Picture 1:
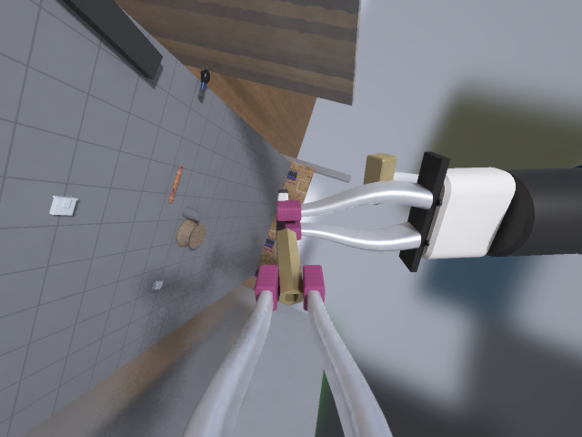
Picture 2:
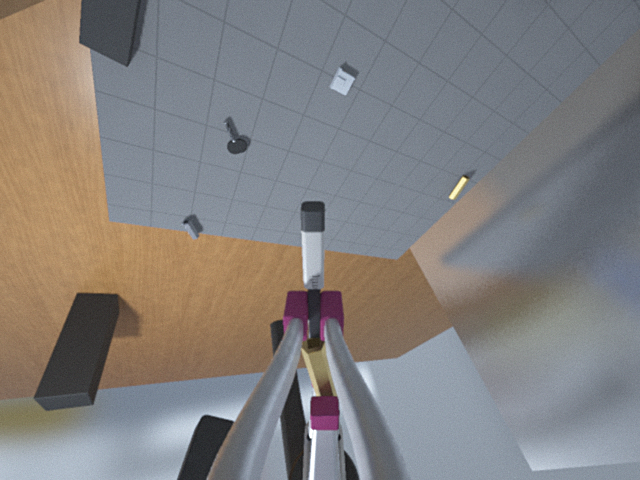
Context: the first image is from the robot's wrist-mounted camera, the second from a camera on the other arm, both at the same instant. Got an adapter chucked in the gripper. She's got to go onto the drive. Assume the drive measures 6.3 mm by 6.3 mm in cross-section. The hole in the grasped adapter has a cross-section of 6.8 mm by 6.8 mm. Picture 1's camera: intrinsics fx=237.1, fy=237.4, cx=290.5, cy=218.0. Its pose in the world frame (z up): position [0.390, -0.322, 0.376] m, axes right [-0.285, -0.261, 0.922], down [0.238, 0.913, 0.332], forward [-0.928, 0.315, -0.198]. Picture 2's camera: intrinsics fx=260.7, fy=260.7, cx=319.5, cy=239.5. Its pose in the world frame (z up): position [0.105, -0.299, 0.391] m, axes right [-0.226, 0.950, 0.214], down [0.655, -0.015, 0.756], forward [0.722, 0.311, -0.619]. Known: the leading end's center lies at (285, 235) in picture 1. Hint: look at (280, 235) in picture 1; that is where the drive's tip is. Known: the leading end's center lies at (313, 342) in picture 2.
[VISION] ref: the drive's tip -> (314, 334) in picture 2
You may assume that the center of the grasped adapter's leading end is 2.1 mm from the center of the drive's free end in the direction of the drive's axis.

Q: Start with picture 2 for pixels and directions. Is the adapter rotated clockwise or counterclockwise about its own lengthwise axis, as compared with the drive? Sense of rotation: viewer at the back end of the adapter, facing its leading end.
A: clockwise
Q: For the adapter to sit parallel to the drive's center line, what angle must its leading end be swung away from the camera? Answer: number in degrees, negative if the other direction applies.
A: -4.8
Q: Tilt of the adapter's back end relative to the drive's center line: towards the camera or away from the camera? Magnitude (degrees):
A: towards, 4.8°
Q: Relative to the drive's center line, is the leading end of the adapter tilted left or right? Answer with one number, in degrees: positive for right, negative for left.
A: -10.8
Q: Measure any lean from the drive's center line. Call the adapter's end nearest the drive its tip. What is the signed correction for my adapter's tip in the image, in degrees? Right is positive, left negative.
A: 10.8°
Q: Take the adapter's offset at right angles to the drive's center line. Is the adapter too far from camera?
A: No
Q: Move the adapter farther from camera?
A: Yes
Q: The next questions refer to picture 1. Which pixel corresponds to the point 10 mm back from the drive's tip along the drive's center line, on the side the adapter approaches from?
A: (279, 243)
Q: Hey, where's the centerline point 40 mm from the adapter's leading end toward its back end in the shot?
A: (290, 285)
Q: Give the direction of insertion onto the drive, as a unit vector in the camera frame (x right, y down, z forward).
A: [0.00, -0.47, 0.88]
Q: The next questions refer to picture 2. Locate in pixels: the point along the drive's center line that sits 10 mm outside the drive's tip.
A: (315, 346)
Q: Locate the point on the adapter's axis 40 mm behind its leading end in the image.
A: (326, 389)
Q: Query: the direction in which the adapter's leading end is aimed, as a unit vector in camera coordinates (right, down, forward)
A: [-0.19, -0.88, -0.44]
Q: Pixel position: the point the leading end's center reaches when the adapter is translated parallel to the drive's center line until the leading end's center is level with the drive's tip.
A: (313, 340)
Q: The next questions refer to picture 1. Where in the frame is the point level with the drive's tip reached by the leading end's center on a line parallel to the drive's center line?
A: (285, 234)
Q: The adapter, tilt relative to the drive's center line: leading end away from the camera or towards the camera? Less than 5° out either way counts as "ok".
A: towards
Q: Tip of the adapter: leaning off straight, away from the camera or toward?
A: Toward
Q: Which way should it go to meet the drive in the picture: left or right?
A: Left
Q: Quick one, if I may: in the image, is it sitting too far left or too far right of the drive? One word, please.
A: right
